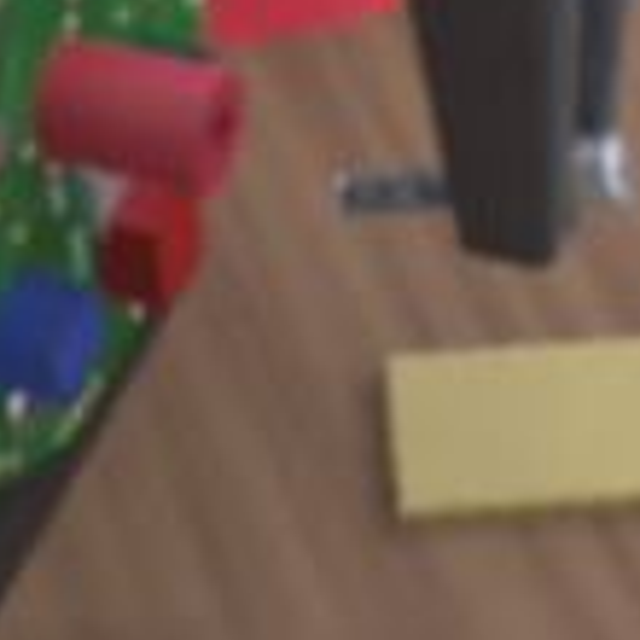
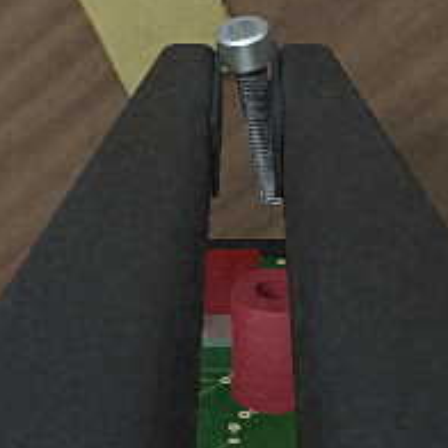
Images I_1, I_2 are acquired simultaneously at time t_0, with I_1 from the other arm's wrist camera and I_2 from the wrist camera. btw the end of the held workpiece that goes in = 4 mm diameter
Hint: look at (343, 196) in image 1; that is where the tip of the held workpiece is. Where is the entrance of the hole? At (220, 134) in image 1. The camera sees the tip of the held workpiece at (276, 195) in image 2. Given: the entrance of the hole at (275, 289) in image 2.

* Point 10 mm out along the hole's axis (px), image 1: (325, 158)
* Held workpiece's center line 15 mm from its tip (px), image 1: (506, 180)
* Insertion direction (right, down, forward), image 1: [-0.94, -0.21, 0.28]
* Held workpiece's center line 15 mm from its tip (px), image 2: (256, 99)
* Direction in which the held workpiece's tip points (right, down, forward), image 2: [0.18, 0.82, 0.55]
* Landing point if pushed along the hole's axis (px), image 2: (275, 274)
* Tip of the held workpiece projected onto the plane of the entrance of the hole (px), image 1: (223, 168)

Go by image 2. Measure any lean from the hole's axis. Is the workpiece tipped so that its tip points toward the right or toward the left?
Its tip points toward the right.

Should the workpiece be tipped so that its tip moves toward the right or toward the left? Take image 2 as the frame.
Its tip should move toward the left.

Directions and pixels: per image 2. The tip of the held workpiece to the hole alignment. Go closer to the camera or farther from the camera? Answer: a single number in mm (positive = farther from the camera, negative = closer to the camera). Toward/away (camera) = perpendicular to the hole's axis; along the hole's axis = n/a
-4

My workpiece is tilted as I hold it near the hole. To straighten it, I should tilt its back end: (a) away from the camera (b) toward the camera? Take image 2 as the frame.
a

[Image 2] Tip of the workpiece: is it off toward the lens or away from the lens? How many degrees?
Away from the lens, 15°

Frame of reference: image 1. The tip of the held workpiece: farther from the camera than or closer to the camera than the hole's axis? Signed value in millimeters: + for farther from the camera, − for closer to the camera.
3

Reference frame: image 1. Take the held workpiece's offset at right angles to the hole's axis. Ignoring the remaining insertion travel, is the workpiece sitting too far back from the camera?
Yes.

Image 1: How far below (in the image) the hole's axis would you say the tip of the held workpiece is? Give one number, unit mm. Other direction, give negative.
3

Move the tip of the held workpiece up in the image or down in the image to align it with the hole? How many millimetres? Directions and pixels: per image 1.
3 mm up
